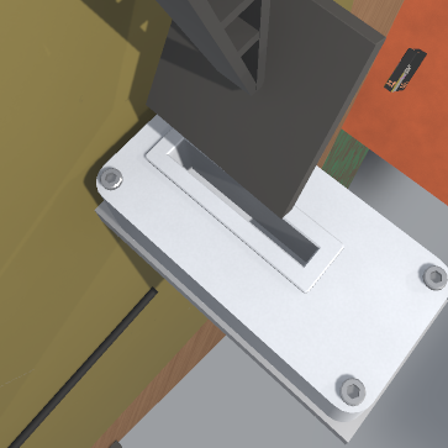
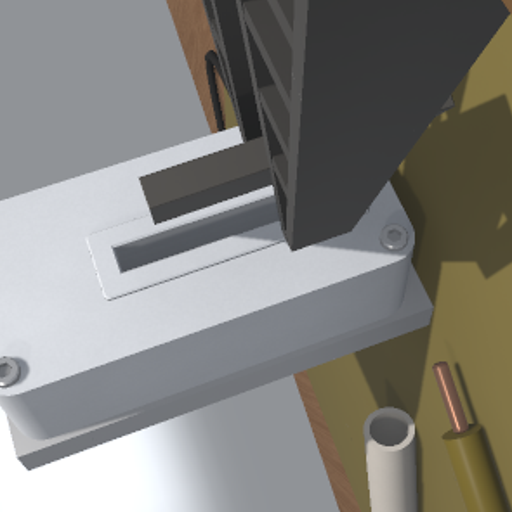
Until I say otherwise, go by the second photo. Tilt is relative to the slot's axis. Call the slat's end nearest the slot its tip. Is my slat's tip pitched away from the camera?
Yes.

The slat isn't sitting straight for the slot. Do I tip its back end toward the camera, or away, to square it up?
Away

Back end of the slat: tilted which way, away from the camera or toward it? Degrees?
Toward the camera, 28°

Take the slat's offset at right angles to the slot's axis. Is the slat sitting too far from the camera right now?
Yes

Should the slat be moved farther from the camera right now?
No

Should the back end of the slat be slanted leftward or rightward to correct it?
It should be slanted leftward.

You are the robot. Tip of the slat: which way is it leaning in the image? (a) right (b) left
b

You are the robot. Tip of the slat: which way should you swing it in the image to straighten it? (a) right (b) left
a

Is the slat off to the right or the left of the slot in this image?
The right
